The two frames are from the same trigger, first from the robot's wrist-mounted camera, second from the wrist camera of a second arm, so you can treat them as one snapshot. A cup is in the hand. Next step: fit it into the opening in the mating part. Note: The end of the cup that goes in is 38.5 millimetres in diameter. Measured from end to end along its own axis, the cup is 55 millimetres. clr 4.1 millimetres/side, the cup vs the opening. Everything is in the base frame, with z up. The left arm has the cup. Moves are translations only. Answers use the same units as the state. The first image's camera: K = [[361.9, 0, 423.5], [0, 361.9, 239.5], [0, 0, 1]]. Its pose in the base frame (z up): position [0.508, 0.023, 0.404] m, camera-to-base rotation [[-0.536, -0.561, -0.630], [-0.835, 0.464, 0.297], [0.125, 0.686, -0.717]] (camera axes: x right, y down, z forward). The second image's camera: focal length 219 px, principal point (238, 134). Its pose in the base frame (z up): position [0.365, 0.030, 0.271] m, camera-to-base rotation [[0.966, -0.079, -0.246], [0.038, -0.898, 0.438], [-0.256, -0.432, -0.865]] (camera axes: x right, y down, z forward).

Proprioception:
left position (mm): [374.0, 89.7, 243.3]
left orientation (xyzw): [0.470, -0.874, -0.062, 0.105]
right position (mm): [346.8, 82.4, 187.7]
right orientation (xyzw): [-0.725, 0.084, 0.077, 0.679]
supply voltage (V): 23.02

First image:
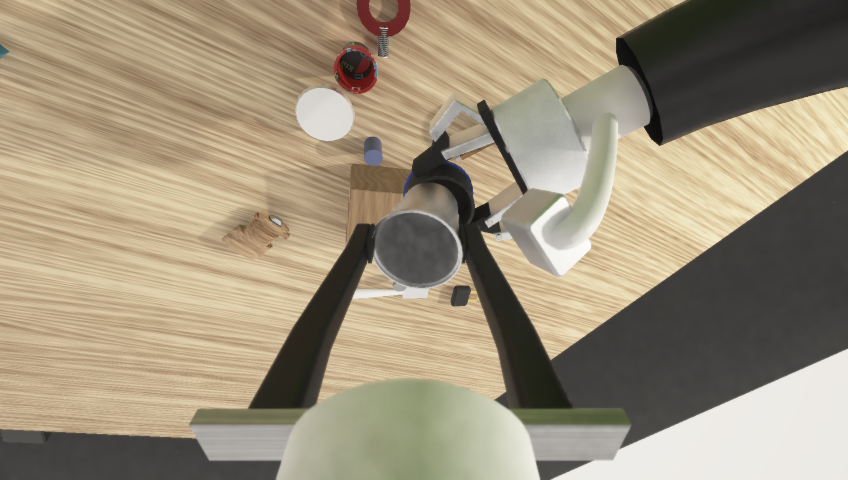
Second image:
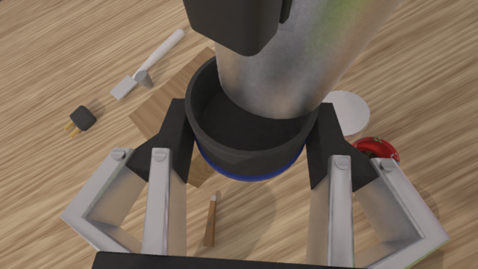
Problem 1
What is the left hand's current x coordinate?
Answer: 374.0
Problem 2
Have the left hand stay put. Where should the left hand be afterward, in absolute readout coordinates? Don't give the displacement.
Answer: [374.0, 89.7, 243.3]
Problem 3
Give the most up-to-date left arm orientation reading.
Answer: [0.470, -0.874, -0.062, 0.105]
